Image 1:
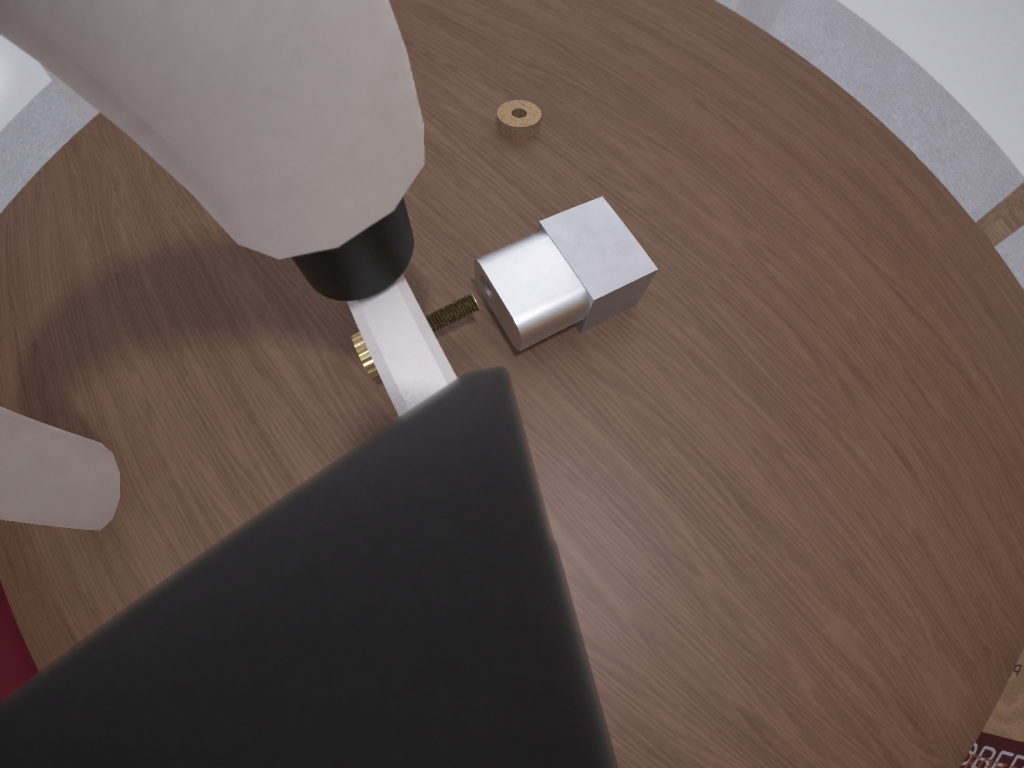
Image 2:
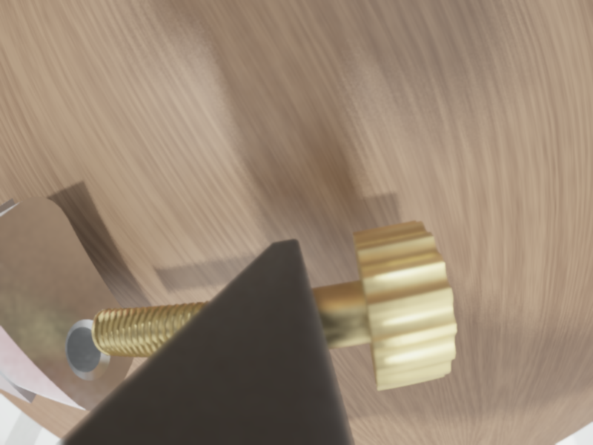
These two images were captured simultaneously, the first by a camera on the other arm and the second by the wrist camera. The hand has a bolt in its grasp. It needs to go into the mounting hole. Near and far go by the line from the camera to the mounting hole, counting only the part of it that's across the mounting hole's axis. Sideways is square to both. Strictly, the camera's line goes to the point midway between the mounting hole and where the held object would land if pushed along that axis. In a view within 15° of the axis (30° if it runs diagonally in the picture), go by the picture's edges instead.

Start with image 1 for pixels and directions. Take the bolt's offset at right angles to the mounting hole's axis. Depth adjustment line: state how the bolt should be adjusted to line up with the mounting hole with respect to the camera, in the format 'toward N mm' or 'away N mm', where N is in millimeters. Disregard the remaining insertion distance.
toward 0.8 mm
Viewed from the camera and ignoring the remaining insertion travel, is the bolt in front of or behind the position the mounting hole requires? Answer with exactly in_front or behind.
behind
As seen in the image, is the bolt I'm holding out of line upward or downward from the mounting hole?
downward
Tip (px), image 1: (475, 301)
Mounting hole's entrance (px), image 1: (486, 286)
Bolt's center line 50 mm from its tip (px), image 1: (397, 340)
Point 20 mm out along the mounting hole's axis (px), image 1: (455, 301)
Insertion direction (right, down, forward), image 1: [0.87, -0.45, 0.18]
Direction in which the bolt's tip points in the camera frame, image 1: [0.87, -0.45, 0.18]
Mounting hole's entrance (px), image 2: (89, 350)
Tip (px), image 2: (107, 332)
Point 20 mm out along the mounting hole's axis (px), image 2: (141, 353)
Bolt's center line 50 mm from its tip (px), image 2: (307, 320)
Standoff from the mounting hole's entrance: 9.8 mm
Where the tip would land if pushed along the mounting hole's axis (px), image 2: (84, 331)
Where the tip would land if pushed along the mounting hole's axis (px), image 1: (490, 294)
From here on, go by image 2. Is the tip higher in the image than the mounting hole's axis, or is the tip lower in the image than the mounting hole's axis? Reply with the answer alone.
Higher
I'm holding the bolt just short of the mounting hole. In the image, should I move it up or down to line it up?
down
